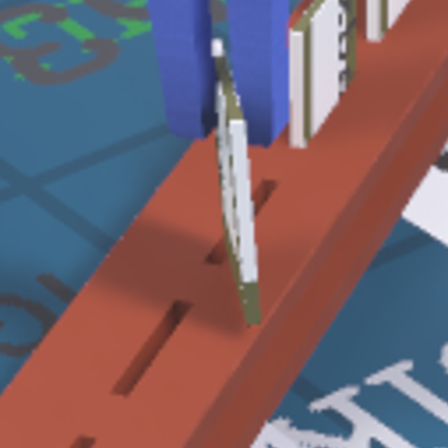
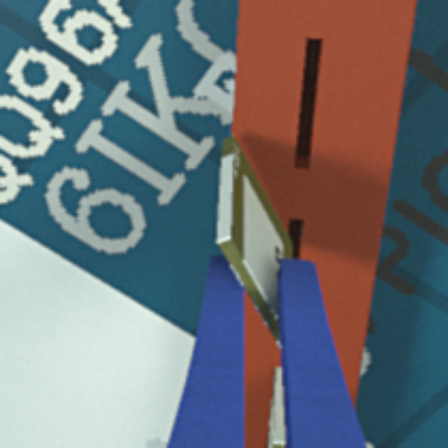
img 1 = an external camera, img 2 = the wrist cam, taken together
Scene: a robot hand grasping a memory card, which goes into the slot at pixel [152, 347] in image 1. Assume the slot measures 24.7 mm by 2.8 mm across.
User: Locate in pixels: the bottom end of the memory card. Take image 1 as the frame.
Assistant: (242, 281)

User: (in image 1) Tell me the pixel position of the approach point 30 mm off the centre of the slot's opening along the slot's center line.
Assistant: (144, 161)

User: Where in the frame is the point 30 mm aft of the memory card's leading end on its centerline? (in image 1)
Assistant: (226, 93)

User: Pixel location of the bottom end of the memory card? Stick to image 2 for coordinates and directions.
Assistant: (258, 191)

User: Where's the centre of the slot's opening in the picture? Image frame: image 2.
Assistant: (308, 105)

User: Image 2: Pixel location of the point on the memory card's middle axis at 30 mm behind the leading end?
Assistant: (260, 294)

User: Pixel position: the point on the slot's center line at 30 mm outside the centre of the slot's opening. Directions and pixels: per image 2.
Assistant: (308, 192)

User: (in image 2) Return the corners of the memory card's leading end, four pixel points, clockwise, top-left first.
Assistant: (222, 139), (233, 134), (291, 240), (280, 244)

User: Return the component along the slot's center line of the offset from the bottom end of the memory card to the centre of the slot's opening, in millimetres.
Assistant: 2 mm

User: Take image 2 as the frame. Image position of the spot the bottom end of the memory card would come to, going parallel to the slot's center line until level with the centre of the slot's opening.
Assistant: (258, 184)

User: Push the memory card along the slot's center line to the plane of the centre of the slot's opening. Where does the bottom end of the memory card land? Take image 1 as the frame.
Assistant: (242, 296)

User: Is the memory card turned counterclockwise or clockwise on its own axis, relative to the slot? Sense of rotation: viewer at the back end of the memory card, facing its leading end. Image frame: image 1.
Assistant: Counterclockwise

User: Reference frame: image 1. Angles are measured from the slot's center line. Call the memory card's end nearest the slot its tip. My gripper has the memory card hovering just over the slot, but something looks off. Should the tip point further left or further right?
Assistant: Further left.

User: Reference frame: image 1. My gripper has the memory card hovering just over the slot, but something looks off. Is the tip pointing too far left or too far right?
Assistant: Too far right.

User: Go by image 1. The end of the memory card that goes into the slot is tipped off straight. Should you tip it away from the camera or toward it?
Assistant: away

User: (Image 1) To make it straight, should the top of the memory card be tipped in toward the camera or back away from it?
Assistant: It should be tipped 2 degrees in toward the camera.

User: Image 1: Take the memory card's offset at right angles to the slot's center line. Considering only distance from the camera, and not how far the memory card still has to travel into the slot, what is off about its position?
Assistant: It is too far from the camera

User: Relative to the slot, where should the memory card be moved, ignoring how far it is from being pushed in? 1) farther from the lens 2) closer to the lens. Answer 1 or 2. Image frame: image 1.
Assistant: 2

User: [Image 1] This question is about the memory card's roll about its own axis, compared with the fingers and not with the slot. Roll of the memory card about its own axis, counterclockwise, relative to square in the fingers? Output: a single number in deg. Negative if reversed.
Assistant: 30

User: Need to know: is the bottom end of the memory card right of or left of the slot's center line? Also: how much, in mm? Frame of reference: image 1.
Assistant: Right, 13 mm

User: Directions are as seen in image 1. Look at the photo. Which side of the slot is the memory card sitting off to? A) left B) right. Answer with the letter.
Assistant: B

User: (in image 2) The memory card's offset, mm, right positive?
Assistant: -8 mm

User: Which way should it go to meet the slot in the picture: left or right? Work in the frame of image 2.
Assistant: Right

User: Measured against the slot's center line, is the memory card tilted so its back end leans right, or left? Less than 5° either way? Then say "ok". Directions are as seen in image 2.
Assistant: ok

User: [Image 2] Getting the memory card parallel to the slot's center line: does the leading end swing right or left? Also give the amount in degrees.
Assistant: Right, 4°
